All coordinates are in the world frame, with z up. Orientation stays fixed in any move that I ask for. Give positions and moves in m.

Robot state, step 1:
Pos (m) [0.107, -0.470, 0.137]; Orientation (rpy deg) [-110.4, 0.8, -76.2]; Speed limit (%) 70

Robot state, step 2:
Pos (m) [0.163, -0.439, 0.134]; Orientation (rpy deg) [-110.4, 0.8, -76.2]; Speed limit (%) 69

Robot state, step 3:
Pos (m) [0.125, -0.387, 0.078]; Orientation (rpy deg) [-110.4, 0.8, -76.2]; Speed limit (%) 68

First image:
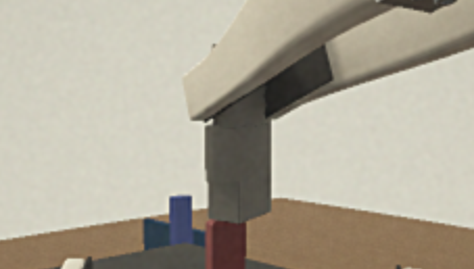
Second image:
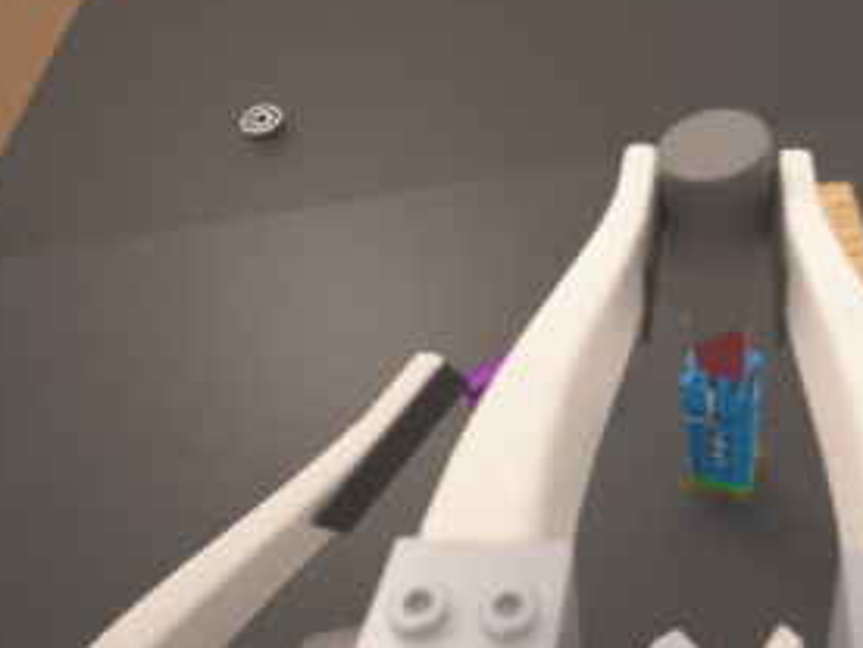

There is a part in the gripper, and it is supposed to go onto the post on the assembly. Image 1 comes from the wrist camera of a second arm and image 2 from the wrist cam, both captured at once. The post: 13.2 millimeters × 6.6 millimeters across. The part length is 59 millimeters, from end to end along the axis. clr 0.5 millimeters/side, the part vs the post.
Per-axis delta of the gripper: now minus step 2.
[-0.038, 0.052, -0.056]

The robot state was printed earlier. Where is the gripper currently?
[0.125, -0.387, 0.078]
